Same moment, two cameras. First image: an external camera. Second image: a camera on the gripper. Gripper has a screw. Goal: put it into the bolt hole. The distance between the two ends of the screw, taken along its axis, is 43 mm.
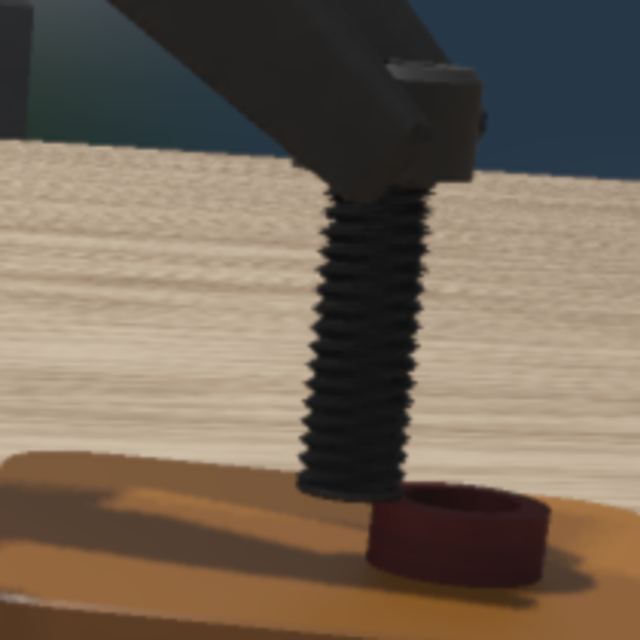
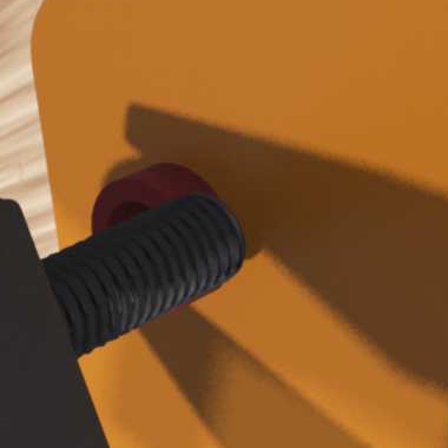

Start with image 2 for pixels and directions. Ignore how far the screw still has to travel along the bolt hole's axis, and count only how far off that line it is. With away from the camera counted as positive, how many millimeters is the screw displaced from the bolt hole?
-12.7 mm
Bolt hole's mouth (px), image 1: (462, 499)
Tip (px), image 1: (349, 493)
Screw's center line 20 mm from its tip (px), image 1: (368, 299)
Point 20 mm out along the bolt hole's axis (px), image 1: (487, 309)
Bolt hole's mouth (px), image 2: (141, 247)
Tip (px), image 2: (209, 235)
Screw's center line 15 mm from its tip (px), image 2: (123, 277)
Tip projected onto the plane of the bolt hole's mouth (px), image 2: (210, 235)
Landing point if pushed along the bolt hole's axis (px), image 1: (348, 495)
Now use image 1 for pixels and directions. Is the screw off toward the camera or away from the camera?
toward the camera
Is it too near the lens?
Yes
